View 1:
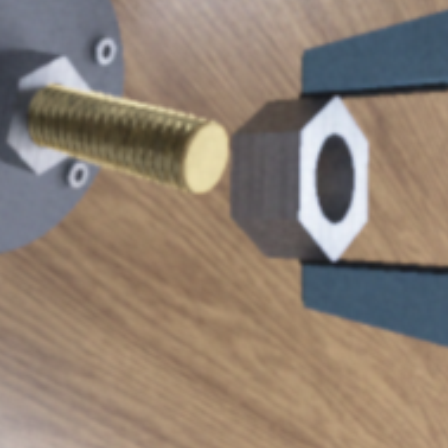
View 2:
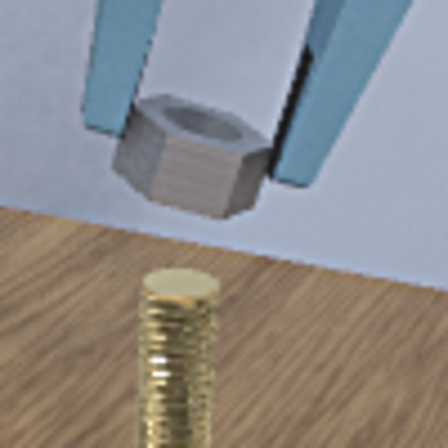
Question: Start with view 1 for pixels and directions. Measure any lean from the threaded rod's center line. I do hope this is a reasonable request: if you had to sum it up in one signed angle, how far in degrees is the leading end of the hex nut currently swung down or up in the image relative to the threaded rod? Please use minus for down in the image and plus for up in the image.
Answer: -14°
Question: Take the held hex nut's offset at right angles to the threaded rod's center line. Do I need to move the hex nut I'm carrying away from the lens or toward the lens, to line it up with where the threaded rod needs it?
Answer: I need to move it away from the lens.
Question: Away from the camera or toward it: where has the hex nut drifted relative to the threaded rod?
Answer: Toward it
